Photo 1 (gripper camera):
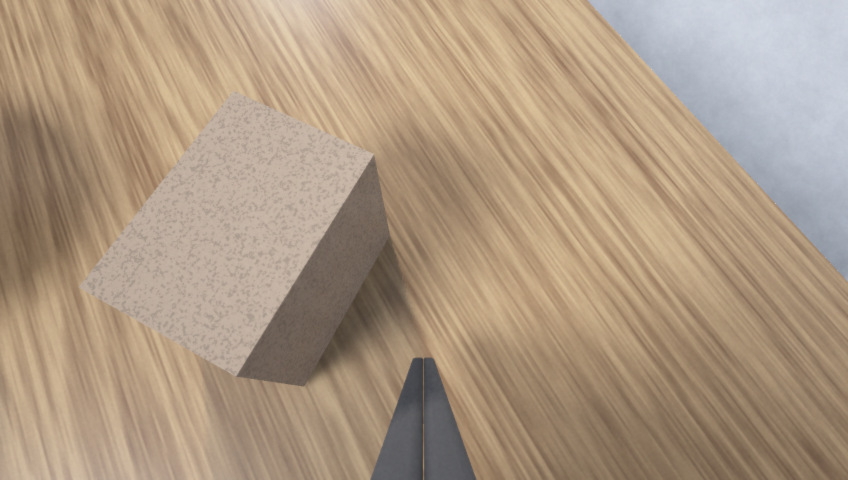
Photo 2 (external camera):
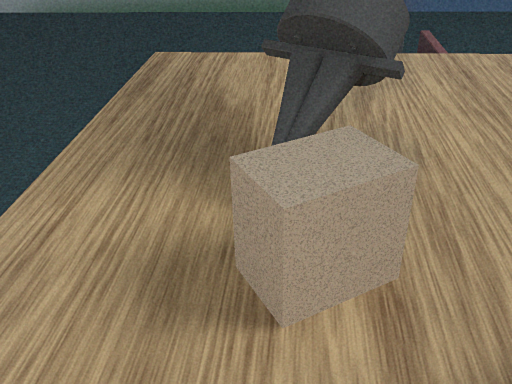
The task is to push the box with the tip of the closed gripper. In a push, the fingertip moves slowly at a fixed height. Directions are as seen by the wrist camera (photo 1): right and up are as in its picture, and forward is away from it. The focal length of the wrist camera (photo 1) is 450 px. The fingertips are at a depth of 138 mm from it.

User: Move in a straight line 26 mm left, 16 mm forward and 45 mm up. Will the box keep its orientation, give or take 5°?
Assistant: No

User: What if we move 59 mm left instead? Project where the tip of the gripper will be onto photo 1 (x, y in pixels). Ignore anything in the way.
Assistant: [230, 365]

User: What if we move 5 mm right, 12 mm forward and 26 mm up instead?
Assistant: [437, 277]

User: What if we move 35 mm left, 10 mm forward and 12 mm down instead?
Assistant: [316, 393]

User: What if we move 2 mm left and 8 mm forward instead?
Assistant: [417, 358]
